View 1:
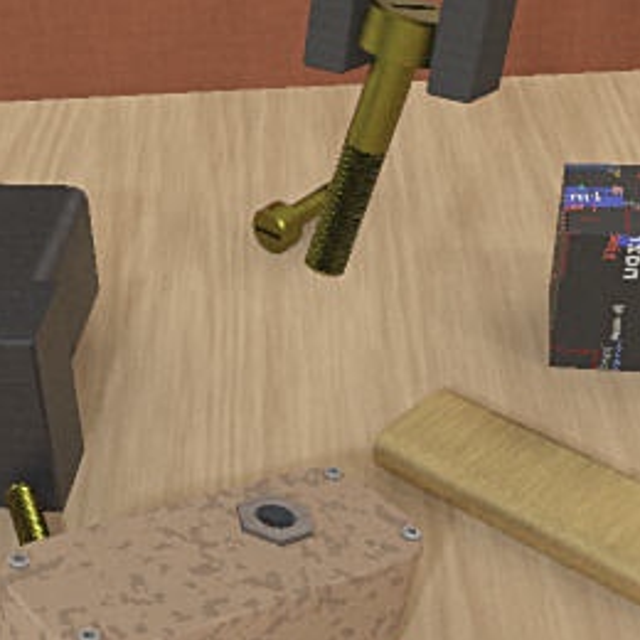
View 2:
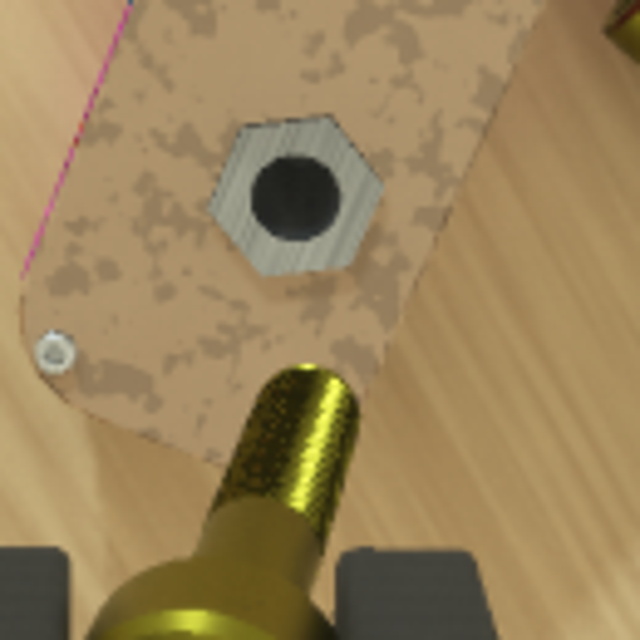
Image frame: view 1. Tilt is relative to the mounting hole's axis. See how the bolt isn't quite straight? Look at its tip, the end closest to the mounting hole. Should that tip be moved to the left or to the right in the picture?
Right
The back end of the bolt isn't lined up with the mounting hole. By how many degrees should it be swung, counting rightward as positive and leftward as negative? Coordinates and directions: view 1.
-6°
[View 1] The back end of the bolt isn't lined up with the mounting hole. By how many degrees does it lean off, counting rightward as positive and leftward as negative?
+6°
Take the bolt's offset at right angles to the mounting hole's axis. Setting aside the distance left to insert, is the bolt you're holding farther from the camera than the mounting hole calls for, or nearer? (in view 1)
Farther
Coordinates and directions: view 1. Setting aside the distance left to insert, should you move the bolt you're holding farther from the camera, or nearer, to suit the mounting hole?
Nearer
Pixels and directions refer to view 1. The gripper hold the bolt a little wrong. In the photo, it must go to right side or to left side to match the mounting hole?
Right side
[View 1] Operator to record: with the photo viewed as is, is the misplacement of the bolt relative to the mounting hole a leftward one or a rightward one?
Leftward
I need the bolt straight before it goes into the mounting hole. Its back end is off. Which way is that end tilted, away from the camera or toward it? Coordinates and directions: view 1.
Toward the camera.
